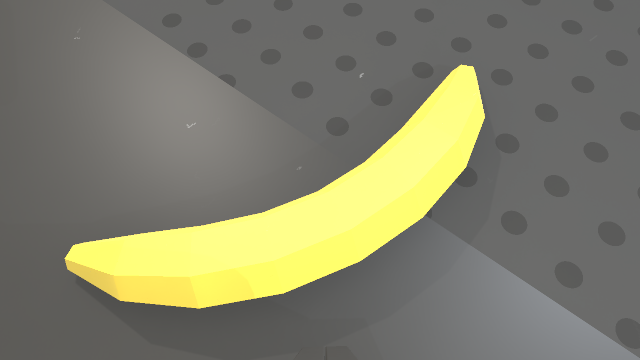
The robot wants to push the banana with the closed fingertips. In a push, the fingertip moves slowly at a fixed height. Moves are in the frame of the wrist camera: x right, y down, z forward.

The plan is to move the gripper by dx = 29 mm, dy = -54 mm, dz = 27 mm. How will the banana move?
It slides, and turns counterclockwise by about 15° (seen from above).
